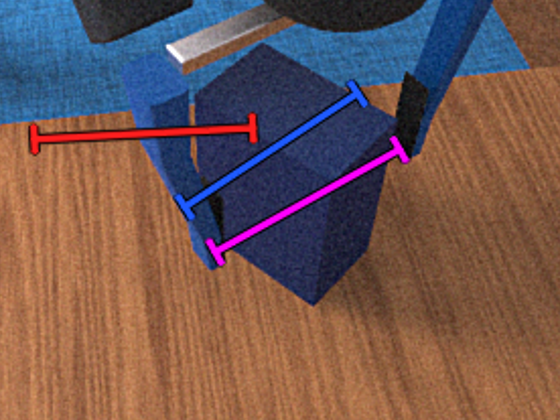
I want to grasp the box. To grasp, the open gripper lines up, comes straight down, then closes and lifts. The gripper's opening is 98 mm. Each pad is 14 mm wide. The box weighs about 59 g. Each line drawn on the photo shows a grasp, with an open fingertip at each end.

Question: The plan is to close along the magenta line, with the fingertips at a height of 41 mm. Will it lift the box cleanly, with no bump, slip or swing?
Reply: Yes
